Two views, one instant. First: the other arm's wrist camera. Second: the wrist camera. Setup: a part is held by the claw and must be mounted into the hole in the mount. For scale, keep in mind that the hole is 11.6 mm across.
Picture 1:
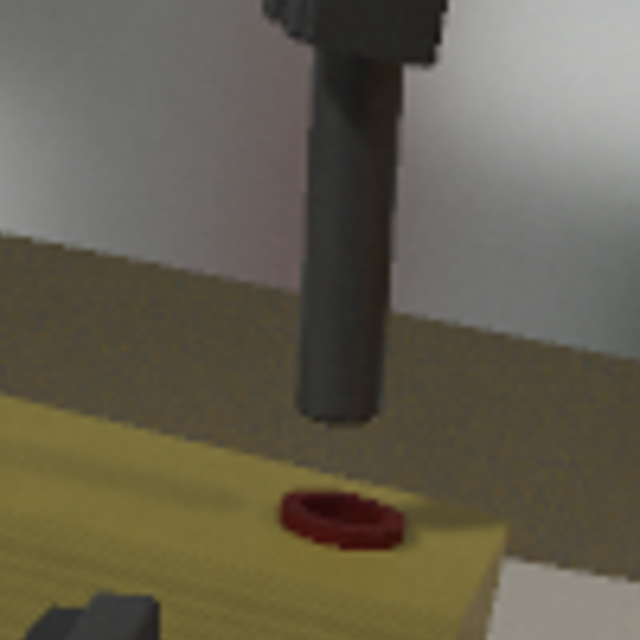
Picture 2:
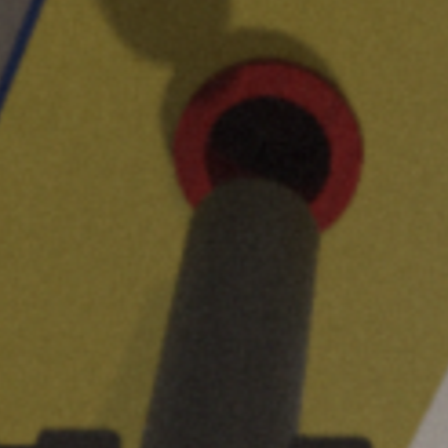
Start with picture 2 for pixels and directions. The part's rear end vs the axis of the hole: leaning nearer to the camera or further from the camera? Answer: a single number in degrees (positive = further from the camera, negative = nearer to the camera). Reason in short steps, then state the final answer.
If it were straight, the part would be seen about 19° from end-on
It's seen about 25° from end-on
Its rear end leans 25 - 19 = 6° further from the camera, so its tip points nearer to the camera
=> 6
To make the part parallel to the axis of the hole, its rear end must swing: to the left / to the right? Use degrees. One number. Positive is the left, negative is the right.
2
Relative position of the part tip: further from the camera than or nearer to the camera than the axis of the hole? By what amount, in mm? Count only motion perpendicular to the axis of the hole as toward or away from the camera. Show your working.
Picture 2: tip at [254, 235], hole at [267, 157]
Picture 1: tip at [338, 414], hole at [344, 510]
Let g be the gap along the axis, d the offset away from picture 2's camera, and s the offset to the right in picture 2
s ≈ 0.4 mm
In picture 2 it looks 6.7 mm out along the axis: 0.29 g + 0.96 d = 6.7
In picture 1 it looks 12.2 mm out along the axis: 0.95 g - 0.01 d - 0.3 s = 12.2
Solving: g = 13.0 mm, d = 3.1 mm
=> 3.1 mm further
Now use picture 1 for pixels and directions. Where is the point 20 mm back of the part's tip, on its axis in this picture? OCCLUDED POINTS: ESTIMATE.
[347, 264]
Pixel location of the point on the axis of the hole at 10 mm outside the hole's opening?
[357, 439]
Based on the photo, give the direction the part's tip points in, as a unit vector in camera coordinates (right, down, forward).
[-0.10, 0.92, 0.37]
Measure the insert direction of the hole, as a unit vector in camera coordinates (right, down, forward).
[-0.21, 0.92, 0.33]
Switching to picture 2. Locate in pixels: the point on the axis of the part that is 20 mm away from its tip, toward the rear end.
[236, 343]
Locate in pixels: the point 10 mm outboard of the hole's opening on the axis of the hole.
[260, 190]
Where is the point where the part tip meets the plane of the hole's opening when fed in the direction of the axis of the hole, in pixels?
[264, 190]
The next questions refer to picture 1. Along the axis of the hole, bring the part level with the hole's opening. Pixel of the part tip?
[321, 506]
